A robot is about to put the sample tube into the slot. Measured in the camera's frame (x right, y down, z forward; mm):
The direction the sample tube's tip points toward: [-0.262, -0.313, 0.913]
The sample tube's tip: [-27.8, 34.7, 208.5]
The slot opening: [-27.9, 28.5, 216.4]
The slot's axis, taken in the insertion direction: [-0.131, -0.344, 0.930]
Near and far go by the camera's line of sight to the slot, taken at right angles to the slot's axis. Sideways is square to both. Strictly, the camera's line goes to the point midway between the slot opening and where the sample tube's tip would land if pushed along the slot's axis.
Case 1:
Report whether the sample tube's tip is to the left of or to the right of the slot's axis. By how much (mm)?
Left, 1 mm
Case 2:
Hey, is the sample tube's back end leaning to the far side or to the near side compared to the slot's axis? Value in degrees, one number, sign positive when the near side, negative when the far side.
+2
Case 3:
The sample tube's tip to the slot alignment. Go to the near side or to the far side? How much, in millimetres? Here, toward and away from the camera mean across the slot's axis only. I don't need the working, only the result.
Near side, 3 mm
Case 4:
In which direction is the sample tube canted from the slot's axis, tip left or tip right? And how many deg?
Left, 8°
